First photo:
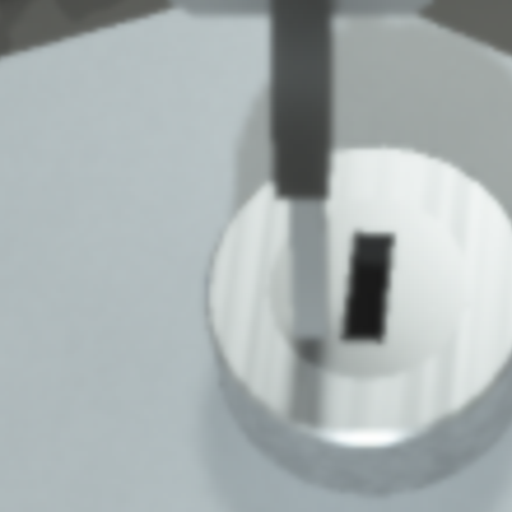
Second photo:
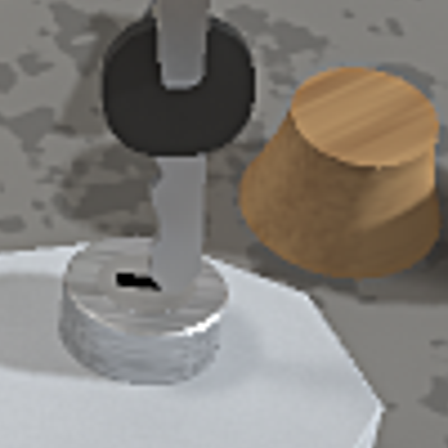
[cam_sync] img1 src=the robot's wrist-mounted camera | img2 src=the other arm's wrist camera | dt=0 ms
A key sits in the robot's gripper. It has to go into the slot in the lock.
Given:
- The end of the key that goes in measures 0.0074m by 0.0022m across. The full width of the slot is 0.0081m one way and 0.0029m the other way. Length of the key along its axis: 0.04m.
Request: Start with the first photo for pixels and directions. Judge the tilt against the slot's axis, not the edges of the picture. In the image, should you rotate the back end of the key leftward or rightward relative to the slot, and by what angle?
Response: Leftward, 4.0°

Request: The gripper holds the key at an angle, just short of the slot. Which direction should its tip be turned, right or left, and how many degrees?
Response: Right, 4.0 degrees

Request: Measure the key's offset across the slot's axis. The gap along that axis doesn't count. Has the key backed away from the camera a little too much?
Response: No

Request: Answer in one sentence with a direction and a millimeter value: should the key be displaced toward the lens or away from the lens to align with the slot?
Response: It should be displaced 2.4 mm away from the lens.

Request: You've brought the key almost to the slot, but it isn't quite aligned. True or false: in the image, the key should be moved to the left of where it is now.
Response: False

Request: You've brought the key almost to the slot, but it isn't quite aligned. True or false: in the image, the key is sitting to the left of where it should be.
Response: True

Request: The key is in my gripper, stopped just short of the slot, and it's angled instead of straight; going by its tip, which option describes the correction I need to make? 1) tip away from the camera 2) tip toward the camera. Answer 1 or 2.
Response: 1

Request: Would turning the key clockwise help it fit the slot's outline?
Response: Yes.

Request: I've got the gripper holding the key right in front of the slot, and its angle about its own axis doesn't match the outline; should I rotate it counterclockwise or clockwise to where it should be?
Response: Rotate it 5.9° clockwise.
